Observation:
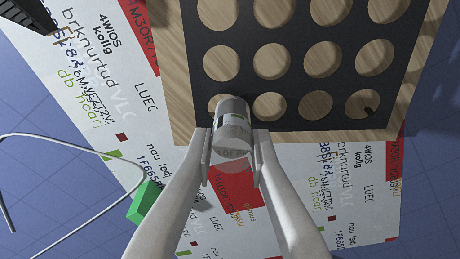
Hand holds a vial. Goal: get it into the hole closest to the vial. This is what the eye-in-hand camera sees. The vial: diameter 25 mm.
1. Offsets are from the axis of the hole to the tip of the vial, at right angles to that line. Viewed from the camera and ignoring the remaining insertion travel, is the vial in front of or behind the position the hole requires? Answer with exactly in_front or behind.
in_front
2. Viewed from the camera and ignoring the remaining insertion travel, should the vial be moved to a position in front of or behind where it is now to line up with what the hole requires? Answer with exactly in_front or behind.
behind
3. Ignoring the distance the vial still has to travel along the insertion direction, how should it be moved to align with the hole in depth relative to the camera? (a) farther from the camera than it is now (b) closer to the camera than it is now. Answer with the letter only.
a
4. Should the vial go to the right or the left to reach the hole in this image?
The left
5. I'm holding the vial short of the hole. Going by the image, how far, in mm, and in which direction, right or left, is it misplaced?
6.2 mm, right
